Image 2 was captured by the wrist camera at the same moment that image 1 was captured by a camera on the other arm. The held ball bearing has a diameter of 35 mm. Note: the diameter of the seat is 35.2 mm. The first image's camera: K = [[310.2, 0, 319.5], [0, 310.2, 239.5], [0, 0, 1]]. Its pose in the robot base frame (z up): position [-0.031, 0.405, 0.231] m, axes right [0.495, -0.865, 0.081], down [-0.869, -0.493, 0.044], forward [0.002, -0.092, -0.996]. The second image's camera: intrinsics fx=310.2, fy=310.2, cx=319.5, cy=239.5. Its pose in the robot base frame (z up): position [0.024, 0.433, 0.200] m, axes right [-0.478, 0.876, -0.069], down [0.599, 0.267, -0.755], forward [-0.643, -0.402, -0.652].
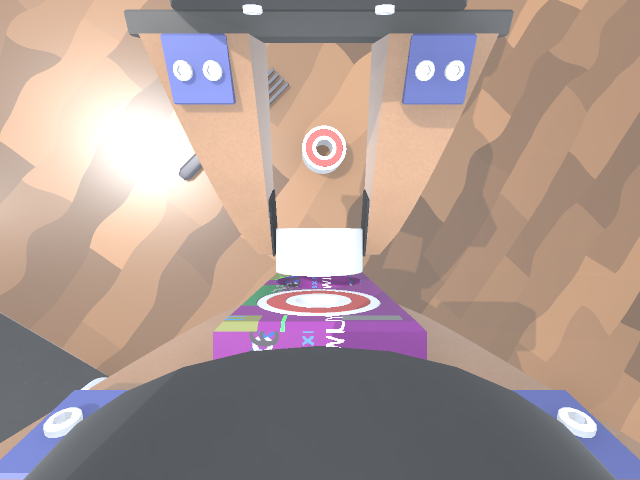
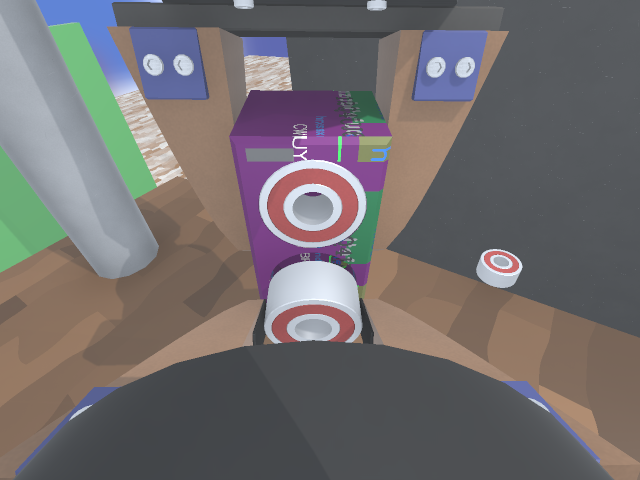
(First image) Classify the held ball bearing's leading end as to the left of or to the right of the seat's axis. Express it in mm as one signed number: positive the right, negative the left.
0.0
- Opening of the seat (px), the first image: (319, 280)
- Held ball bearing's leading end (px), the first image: (319, 270)
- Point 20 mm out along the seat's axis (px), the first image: (319, 231)
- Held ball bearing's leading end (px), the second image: (313, 291)
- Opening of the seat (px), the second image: (313, 283)
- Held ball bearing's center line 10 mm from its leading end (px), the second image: (313, 312)
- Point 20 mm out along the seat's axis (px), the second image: (313, 326)
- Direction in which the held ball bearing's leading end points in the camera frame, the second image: [-0.02, -0.67, 0.74]
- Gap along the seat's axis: 4.1 mm
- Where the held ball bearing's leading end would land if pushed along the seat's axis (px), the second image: (313, 283)
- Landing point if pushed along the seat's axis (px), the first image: (319, 280)
